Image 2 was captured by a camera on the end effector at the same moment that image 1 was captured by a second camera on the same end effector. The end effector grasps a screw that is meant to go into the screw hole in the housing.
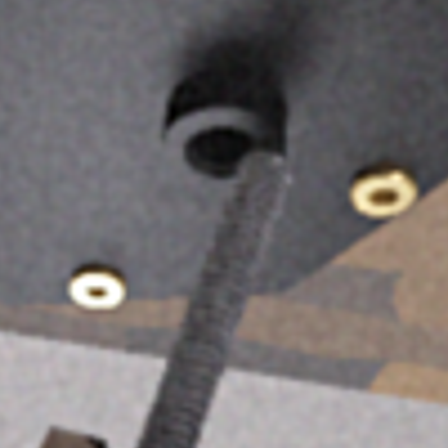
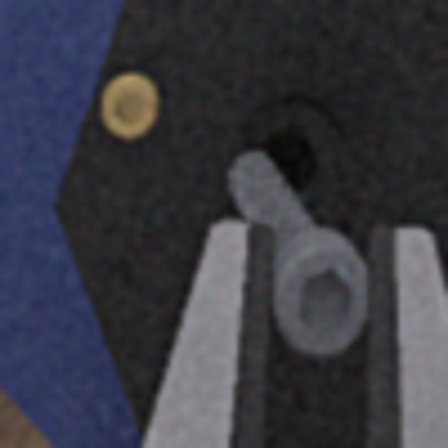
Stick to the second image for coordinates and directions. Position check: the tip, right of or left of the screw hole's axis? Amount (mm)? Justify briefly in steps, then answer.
Tip at (252, 179), screw hole at (291, 165)
Gap along the axis ≈ 1.6 mm
Pushed straight in, it lands at (253, 174)
Its miss has a component of 38.1 px left
Scale that way ≈ 9.49 px/mm
Offset = 38.1 / 9.49 = 4.0 mm
So: Left, 4.0 mm

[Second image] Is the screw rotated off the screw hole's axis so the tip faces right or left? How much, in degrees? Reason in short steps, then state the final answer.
Tip at (252, 179)
30 mm back along its center line: (304, 266)
If it were straight, that would be at (230, 289)
The difference has a component of 73.1 px right
At about 12.09 px/mm, that's 73.1 / 12.09 = 6.0 mm
Its back end leans asin(6.0 / 30) = 12° that way, so its tip points left
So: Left, 12°

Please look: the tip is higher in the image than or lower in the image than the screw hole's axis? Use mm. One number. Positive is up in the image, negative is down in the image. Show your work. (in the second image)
Tip at (252, 179), screw hole at (291, 165)
Gap along the axis ≈ 1.6 mm
Pushed straight in, it lands at (253, 174)
Its miss has a component of 9.1 px down in the image
Scale that way ≈ 10.76 px/mm
Offset = 9.1 / 10.76 = 0.8 mm
So: -0.8
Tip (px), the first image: (266, 169)
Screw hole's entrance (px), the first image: (222, 152)
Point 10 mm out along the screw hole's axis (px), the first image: (215, 235)
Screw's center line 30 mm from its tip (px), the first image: (171, 432)
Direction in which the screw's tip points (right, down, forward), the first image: [0.38, -0.81, 0.45]
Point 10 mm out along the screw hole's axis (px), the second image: (288, 195)
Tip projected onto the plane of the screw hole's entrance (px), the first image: (266, 156)

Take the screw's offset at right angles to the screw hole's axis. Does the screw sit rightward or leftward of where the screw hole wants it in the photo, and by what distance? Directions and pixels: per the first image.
Rightward, 4.1 mm

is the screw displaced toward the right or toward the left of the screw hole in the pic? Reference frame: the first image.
toward the right
